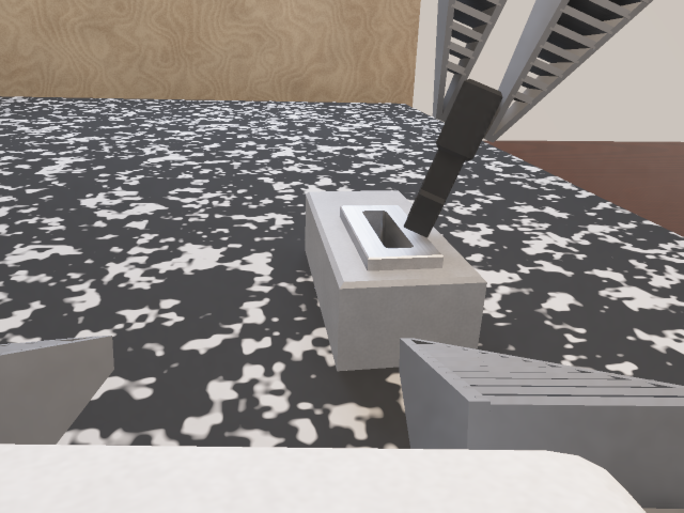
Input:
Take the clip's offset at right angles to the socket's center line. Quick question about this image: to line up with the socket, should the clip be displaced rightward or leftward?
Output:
It should be displaced leftward.
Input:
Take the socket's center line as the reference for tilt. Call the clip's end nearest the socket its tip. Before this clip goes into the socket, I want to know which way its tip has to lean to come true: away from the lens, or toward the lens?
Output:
Away from the lens
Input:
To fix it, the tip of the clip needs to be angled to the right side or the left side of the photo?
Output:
It needs to be angled to the right side.
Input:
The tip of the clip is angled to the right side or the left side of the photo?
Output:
It is angled to the left side.
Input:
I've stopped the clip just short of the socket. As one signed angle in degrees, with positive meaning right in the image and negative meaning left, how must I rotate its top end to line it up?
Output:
-20°
